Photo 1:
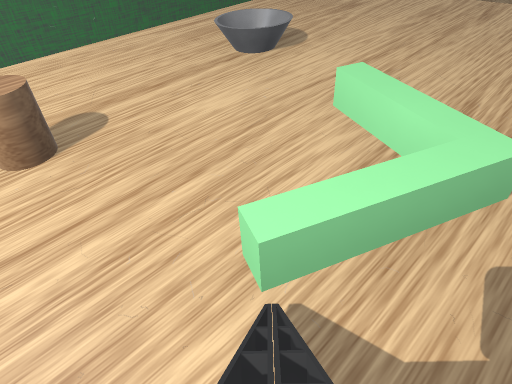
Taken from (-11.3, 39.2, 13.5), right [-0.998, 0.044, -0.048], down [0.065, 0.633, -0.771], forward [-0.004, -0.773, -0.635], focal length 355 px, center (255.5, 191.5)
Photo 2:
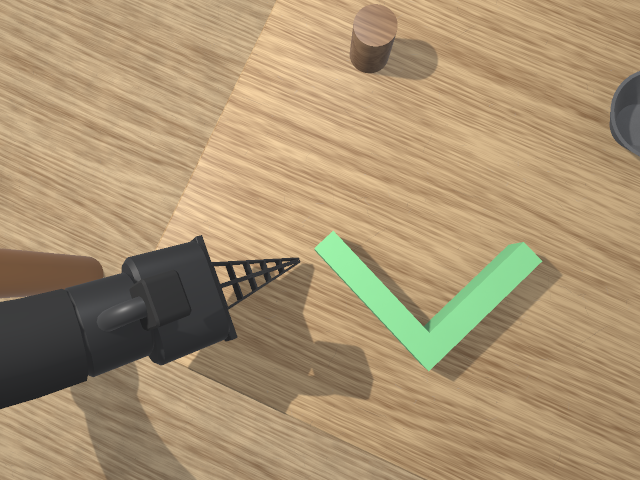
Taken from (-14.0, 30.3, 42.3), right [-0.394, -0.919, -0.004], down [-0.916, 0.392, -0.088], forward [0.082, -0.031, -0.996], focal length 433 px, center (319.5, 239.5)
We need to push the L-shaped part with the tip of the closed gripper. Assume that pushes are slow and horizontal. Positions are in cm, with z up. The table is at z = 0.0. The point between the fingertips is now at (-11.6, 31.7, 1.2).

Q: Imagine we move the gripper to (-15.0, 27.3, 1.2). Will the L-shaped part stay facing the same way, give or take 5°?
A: No

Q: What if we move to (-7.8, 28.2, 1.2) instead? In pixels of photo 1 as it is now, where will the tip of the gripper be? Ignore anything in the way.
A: (181, 250)

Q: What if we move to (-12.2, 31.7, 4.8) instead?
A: (288, 251)
